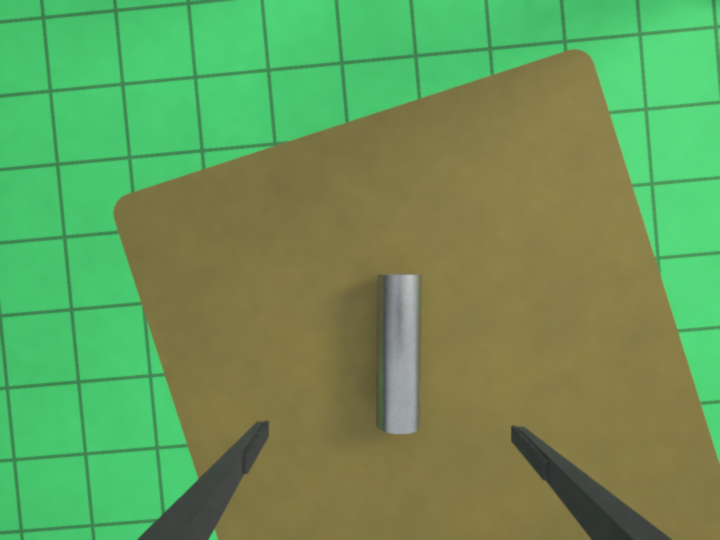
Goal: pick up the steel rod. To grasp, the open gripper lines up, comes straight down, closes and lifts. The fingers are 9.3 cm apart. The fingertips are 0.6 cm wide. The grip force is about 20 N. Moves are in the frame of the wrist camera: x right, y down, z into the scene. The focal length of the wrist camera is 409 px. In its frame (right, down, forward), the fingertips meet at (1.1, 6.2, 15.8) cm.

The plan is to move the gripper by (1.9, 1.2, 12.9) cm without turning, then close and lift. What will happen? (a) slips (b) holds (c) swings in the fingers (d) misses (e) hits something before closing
b

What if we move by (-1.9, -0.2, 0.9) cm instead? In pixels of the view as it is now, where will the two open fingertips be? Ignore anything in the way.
(228, 415) and (456, 420)
